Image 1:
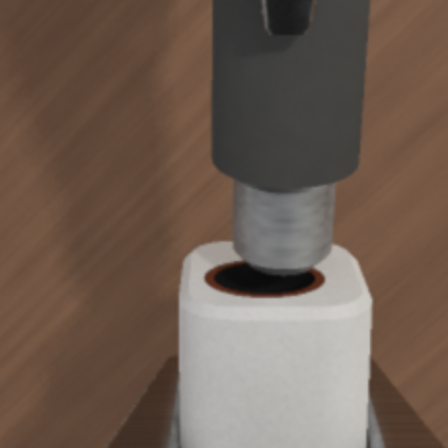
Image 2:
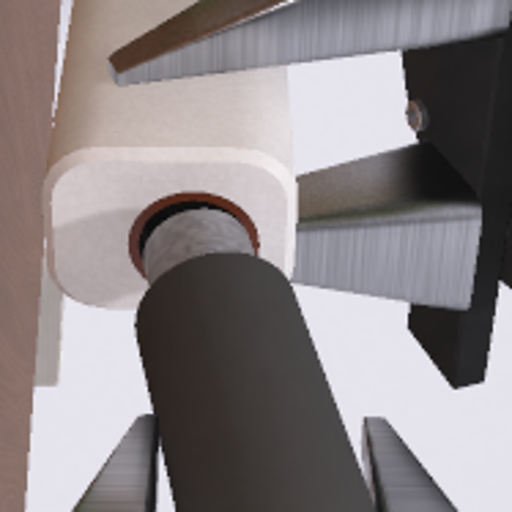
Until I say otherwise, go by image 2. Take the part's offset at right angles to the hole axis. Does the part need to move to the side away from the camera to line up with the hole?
Yes
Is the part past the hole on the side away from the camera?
No
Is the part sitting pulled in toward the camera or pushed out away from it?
Pulled in toward the camera, 2.2 mm.
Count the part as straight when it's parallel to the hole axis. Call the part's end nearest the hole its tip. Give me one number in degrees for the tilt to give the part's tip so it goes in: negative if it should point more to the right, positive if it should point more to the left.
-11°
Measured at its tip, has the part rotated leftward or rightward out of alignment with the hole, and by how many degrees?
Leftward, 11°
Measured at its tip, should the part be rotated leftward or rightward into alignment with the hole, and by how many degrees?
Rightward, 11°
